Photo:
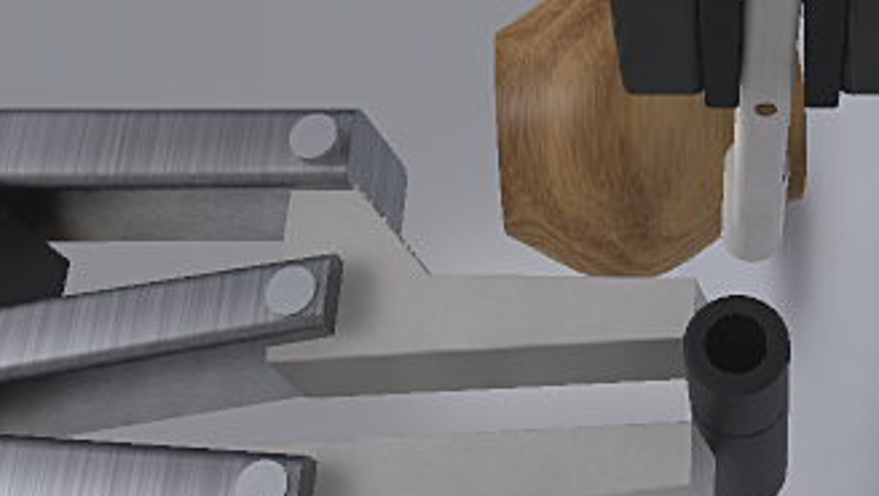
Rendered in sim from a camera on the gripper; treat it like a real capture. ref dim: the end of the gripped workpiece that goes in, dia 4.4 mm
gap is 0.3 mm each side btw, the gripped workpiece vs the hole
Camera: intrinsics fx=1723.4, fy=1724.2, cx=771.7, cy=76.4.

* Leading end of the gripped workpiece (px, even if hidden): x=751, y=238
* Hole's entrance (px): x=736, y=343
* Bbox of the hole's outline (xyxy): [705, 313, 767, 372]
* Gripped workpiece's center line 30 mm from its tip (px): x=768, y=25
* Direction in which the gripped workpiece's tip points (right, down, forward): [-0.04, 0.50, 0.87]
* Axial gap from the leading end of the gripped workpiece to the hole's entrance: 11.2 mm
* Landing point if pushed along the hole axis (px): x=752, y=296
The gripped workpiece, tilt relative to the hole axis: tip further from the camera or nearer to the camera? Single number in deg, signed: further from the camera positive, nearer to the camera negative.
0
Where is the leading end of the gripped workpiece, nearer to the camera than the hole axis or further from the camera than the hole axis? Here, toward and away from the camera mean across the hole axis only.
Further
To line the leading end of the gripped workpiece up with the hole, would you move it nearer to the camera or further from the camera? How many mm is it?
Nearer, 3.9 mm
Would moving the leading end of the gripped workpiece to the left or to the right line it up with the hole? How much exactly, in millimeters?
Left, 1.4 mm
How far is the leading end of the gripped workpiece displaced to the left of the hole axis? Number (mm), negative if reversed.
-1.4
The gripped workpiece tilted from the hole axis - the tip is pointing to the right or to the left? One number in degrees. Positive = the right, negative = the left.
-3
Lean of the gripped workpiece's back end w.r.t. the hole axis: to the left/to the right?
Right
